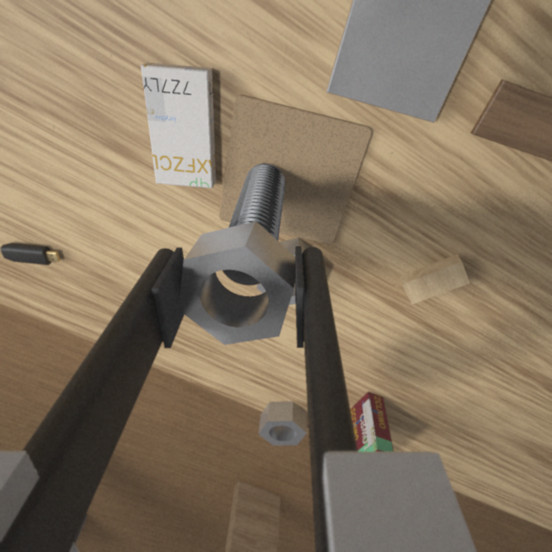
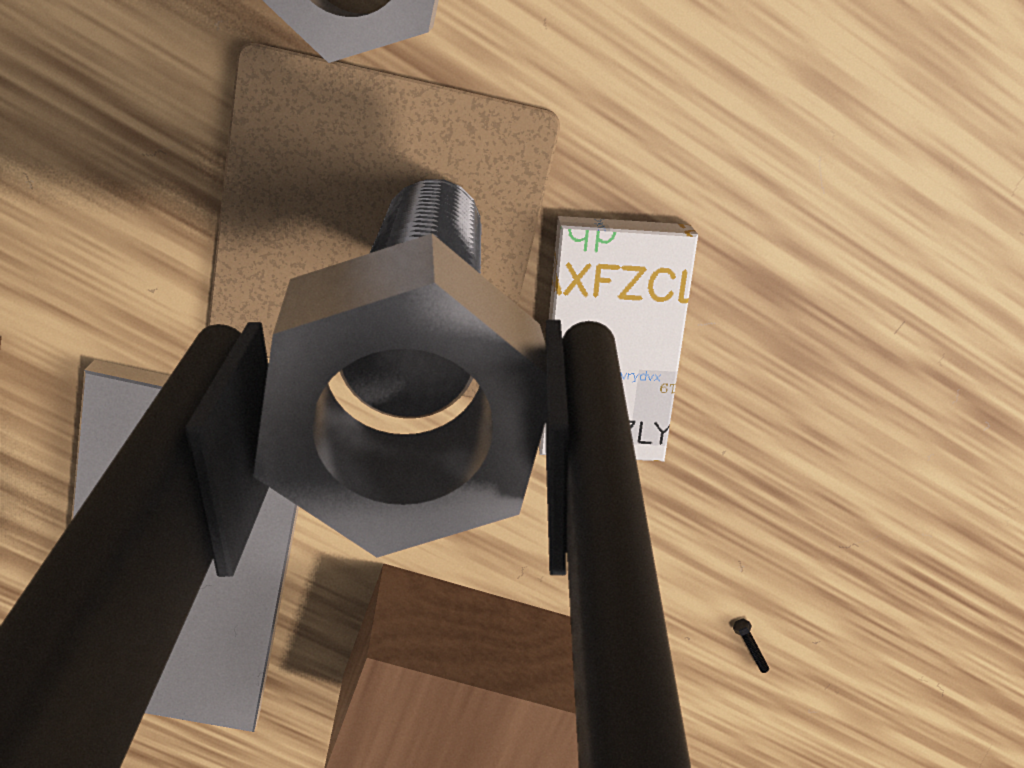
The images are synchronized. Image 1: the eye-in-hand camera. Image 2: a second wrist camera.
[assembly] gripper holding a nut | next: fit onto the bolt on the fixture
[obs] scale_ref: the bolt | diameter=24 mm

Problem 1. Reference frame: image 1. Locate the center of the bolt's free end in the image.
[246, 264]

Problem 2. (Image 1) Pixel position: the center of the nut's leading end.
[245, 270]

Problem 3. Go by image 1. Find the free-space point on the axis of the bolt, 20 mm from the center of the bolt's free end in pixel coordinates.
[239, 294]

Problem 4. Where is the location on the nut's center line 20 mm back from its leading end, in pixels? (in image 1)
[234, 299]

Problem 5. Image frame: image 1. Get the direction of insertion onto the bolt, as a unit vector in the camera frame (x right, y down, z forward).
[0.05, -0.58, 0.82]

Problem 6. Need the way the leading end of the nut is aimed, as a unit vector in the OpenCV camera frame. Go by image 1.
[0.12, -0.51, 0.85]

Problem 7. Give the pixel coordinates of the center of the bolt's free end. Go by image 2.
[406, 355]

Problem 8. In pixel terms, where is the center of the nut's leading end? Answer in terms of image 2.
[404, 365]

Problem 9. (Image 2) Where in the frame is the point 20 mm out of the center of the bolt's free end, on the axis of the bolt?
[395, 406]

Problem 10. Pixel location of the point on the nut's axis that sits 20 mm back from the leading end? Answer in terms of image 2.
[403, 428]

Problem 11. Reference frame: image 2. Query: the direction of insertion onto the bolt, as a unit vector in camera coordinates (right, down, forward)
[-0.02, -0.39, 0.92]

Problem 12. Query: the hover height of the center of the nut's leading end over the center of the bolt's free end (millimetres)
4 mm

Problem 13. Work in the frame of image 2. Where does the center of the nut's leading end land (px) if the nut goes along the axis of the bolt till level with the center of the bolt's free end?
[406, 355]

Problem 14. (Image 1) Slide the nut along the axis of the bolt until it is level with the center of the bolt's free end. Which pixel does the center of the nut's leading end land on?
[246, 264]

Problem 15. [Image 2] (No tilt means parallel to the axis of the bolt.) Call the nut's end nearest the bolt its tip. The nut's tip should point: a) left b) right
b

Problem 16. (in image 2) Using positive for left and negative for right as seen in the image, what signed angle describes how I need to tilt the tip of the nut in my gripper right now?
-4.7°

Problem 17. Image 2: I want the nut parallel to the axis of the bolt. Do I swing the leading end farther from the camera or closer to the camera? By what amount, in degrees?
Farther, 3.2°

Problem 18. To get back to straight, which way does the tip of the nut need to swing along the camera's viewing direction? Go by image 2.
Away from the camera
